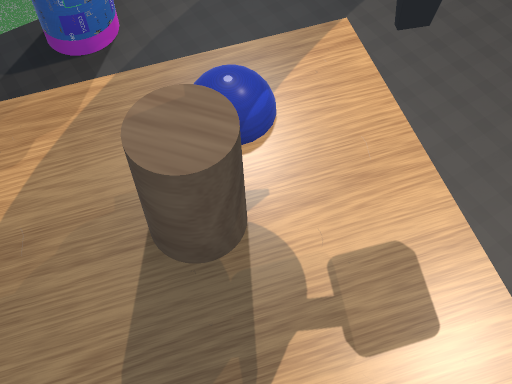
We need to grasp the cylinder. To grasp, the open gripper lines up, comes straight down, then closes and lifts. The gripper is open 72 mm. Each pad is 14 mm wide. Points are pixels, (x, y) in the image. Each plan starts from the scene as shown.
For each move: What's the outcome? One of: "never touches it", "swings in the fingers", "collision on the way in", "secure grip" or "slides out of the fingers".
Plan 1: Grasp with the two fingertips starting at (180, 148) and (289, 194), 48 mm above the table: collision on the way in
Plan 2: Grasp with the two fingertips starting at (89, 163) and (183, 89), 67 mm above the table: slides out of the fingers
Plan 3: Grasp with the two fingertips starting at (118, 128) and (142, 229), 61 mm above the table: slides out of the fingers
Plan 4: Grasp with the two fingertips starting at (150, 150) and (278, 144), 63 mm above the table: collision on the way in
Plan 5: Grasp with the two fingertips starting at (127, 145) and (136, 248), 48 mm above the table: slides out of the fingers
